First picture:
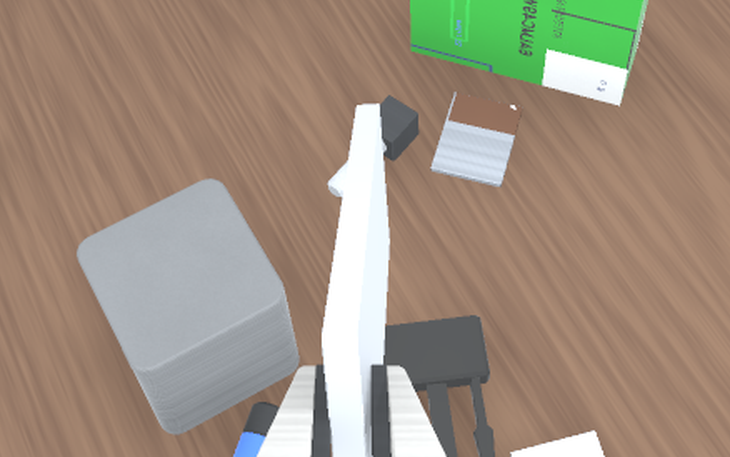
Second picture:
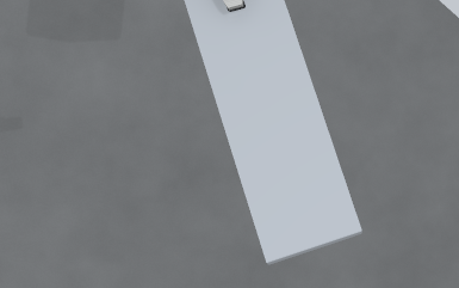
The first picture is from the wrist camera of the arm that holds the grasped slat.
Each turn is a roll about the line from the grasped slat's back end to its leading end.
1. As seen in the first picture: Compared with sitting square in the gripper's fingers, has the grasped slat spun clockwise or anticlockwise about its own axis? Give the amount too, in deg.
Anticlockwise, 4°
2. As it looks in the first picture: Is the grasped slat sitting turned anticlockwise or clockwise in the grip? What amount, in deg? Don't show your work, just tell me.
Anticlockwise, 4°
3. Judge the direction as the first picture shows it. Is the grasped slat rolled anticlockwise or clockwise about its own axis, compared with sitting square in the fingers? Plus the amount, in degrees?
Anticlockwise, 4°
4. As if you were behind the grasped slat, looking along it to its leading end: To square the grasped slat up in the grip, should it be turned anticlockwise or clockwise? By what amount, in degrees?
Clockwise, 4°
